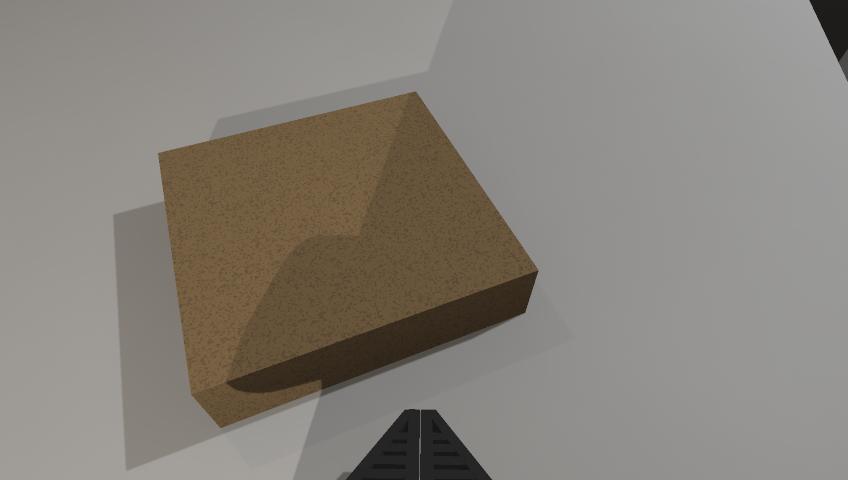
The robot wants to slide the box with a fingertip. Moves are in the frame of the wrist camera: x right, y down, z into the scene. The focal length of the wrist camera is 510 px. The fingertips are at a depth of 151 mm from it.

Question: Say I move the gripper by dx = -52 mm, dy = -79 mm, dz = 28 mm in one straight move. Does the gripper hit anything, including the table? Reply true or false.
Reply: true

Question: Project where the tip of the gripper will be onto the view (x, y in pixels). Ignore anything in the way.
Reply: (271, 171)

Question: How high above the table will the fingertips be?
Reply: 48 mm
